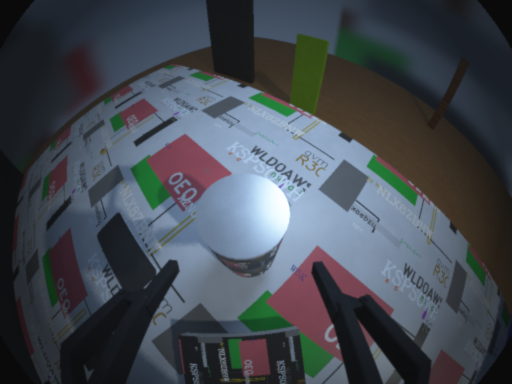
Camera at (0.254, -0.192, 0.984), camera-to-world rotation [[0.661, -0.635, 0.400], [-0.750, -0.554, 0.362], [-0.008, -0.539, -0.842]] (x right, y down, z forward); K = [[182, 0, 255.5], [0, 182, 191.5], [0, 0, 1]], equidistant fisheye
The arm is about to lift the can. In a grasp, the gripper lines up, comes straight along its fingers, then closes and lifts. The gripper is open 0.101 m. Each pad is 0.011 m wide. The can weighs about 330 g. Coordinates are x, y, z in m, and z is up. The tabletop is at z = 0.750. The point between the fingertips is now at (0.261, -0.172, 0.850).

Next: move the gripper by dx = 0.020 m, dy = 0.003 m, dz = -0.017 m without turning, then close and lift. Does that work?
No.

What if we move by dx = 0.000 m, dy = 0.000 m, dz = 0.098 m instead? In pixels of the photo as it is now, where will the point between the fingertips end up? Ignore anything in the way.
(213, 208)

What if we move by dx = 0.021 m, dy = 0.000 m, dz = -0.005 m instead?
(262, 251)

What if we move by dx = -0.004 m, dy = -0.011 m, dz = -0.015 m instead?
(251, 285)

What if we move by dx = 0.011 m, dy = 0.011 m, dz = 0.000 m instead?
(242, 249)
